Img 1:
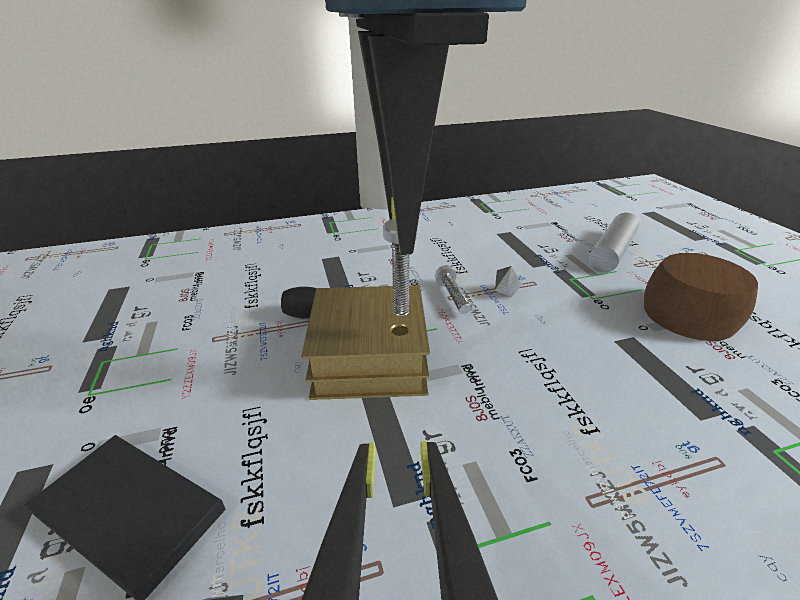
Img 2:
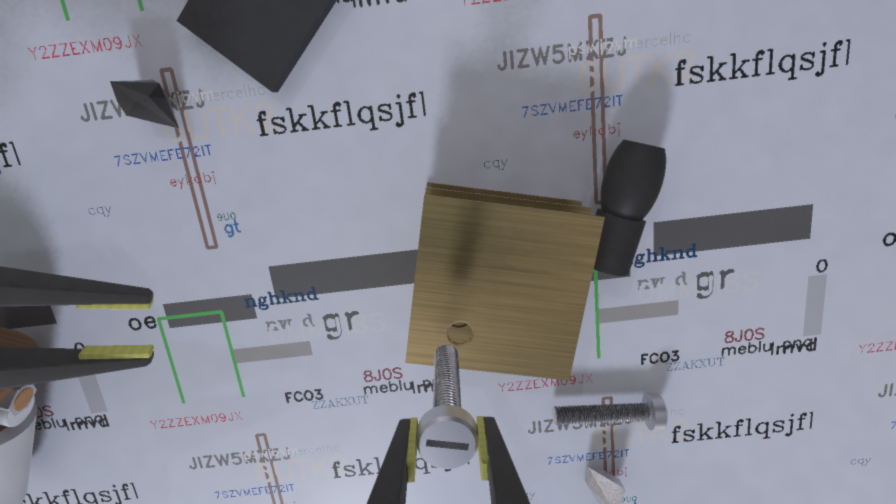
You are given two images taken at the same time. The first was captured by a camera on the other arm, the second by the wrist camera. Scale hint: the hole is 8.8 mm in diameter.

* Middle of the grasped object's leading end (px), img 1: [401, 311]
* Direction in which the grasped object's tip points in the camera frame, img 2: [-0.01, -0.28, 0.96]
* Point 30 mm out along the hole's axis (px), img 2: [463, 376]
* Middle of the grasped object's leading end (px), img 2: [446, 354]
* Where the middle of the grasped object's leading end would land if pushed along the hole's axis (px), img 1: [401, 335]
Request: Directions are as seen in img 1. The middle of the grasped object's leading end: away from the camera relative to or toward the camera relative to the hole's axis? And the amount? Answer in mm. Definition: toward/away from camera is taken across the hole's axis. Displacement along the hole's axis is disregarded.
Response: Toward, 5.0 mm
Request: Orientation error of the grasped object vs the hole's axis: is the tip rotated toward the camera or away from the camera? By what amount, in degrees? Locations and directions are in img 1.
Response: 0.0°
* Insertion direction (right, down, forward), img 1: [0.01, 0.82, 0.57]
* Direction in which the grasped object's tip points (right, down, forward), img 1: [0.01, 0.82, 0.57]
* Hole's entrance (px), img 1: [399, 329]
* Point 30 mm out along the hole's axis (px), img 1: [399, 280]
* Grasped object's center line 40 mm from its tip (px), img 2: [447, 428]
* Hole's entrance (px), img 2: [460, 333]
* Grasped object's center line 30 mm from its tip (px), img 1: [400, 258]
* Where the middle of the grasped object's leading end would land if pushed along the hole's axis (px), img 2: [446, 334]
